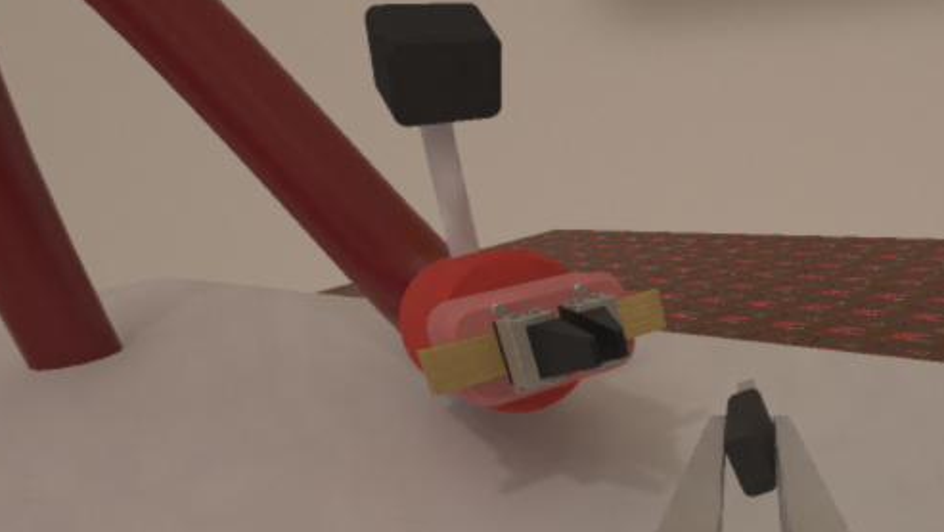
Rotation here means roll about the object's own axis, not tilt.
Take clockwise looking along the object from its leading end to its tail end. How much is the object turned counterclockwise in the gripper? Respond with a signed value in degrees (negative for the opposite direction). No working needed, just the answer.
-21.5
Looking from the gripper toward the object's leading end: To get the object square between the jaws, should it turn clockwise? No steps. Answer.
yes
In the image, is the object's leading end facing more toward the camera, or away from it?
away
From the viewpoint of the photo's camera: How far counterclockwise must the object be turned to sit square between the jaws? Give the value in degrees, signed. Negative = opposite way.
-21.5
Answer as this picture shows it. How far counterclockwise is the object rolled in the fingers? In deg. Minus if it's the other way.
21.5
